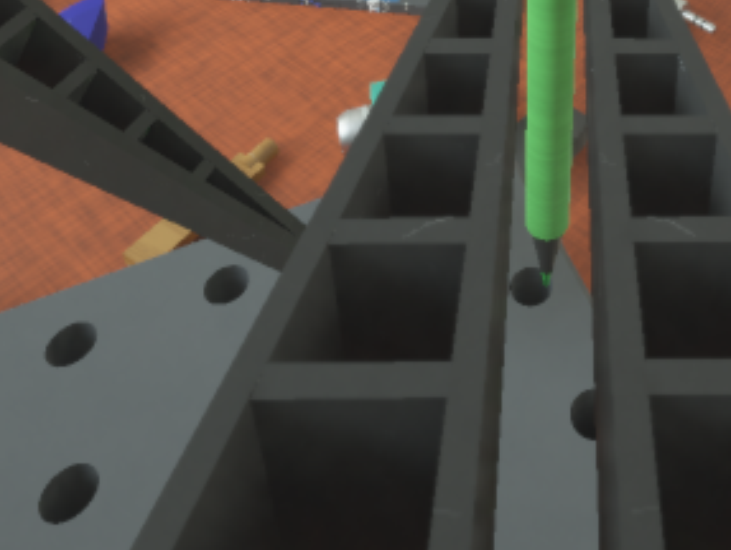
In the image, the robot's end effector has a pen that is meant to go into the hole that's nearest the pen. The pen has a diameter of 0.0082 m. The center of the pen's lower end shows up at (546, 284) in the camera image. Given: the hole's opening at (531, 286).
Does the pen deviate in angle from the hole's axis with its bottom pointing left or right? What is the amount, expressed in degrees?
0°
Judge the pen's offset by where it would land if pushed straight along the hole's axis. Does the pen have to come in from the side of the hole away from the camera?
No
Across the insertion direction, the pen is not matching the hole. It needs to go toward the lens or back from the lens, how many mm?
Back from the lens, 2.1 mm.
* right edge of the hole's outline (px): (552, 285)
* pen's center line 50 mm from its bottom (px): (550, 90)
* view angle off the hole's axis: 36°
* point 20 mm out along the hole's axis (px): (531, 216)
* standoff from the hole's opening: 0.35 cm
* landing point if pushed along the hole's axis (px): (546, 295)
